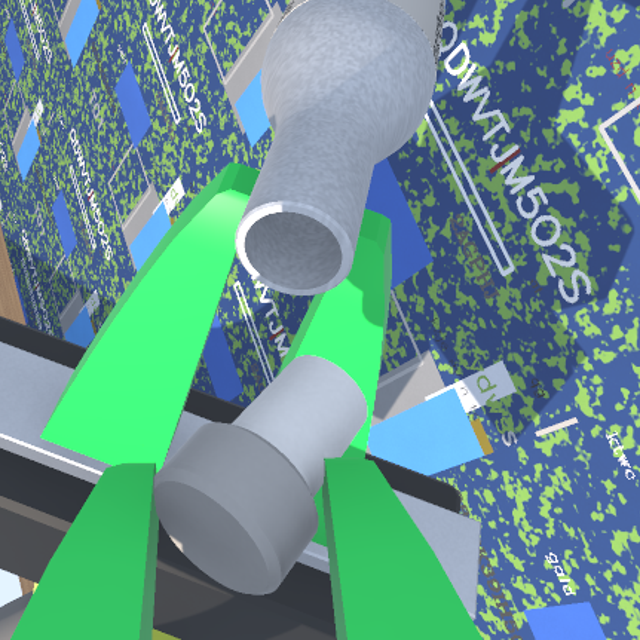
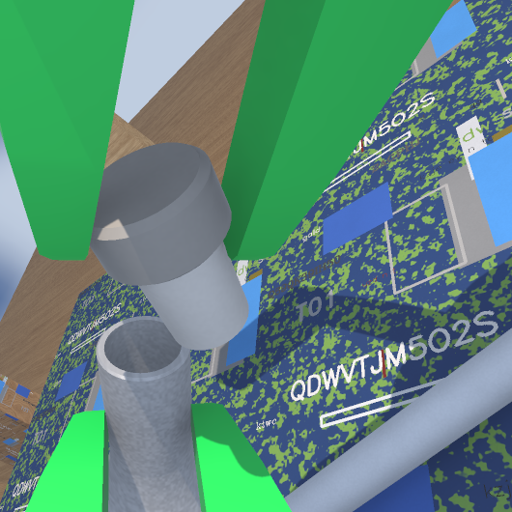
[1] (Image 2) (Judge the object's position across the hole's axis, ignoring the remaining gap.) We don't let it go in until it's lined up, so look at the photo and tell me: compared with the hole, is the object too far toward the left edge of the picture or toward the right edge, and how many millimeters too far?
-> Toward the right edge, 11.1 mm

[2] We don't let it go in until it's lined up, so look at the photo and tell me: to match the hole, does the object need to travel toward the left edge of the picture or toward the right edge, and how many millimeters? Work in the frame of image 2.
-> Toward the left edge, 11.1 mm

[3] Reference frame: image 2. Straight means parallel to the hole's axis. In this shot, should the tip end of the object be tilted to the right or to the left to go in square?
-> It should be tilted to the left.

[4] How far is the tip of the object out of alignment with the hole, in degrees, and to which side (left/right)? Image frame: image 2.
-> 20 degrees, right

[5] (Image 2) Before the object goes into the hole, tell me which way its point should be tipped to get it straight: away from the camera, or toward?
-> Toward

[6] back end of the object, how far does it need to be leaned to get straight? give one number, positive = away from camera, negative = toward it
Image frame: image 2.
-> +7°

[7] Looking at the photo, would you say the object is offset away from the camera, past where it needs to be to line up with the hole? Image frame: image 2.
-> No

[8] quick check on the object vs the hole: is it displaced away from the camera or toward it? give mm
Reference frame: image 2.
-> toward the camera, 9.1 mm

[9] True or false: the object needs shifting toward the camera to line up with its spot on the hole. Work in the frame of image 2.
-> False
